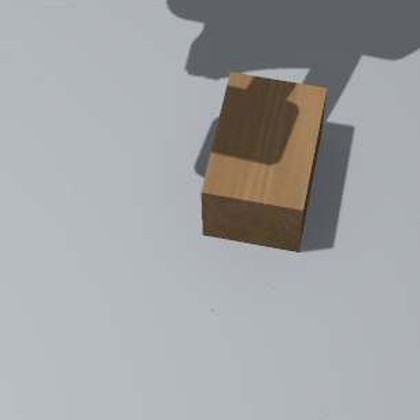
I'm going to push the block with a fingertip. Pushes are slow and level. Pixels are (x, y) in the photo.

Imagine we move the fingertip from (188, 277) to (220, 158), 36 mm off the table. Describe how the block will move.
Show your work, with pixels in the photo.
In the photo, it goes mostly up.
The center of mass is at (264, 162). Projected to the push's height, it's at (265, 144).
The push's line passes left of the center of mass.
Pushing up, left of the center of mass, turns it clockwise.
Answer: It slides, and turns clockwise by about 20° (seen from above).
